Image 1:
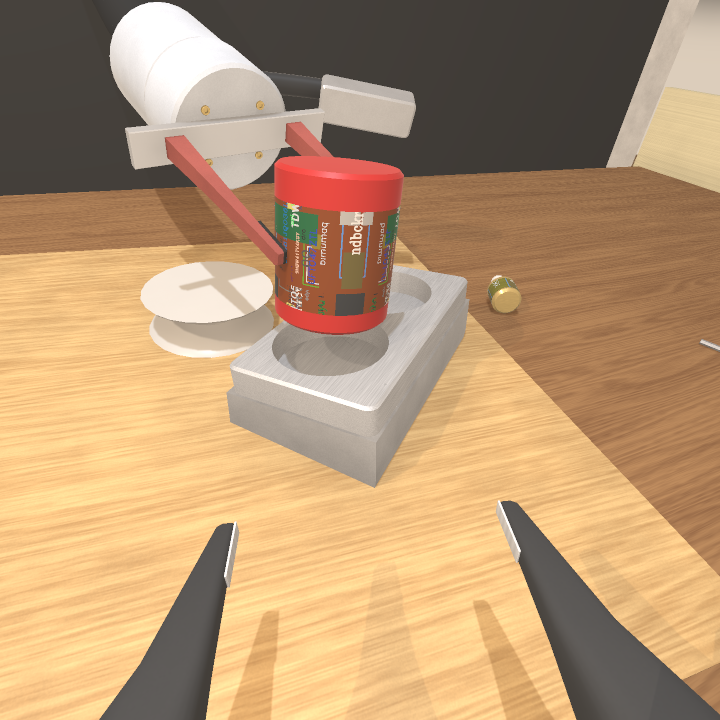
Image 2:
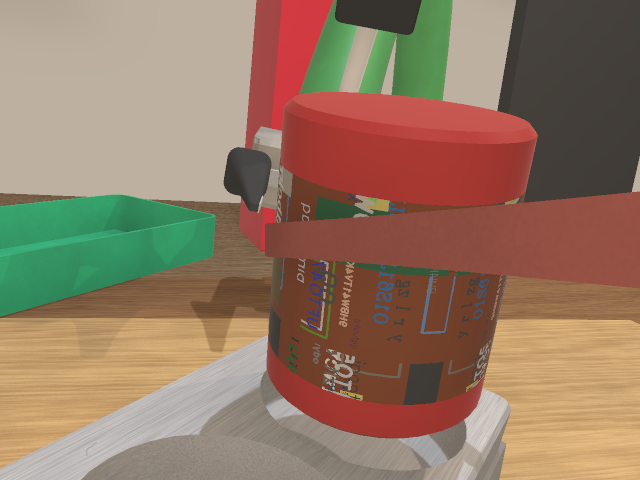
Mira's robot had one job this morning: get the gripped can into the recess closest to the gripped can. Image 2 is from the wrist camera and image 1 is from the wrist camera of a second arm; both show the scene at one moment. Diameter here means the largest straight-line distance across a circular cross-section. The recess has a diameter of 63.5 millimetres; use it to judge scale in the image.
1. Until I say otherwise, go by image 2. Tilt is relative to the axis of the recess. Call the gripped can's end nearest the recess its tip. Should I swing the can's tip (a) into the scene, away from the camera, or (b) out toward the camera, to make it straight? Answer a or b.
b

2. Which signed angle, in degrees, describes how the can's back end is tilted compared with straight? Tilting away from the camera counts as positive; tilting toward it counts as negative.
-5.5°

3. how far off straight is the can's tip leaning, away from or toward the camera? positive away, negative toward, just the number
+5.5°

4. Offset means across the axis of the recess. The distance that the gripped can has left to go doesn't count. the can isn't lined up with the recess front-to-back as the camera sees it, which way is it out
forward, toward the camera

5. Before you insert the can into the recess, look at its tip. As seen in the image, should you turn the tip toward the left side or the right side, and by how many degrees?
The left side, 5.2 degrees

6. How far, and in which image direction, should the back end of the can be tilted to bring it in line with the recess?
5.2° to the right

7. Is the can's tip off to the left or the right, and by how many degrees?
The right, 5.2°
